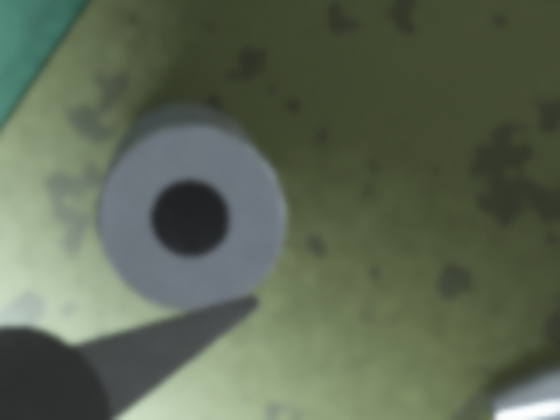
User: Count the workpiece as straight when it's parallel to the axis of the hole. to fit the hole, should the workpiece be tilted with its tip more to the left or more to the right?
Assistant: left
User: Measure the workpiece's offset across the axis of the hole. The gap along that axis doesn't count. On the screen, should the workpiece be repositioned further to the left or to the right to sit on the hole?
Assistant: It should be repositioned further to the left.
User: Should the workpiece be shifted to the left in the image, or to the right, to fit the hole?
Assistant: It should be shifted to the left.
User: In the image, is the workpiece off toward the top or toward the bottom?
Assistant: Bottom
